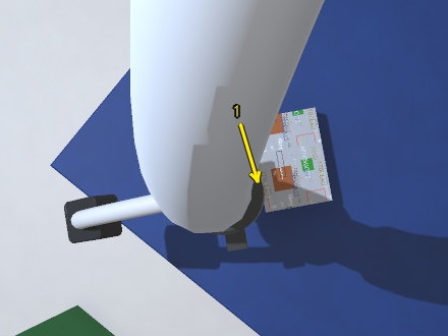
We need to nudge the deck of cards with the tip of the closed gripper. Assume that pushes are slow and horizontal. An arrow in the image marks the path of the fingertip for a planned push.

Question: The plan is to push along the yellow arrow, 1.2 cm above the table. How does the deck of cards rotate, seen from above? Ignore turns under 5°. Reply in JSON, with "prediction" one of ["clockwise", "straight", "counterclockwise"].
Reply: {"prediction": "straight"}
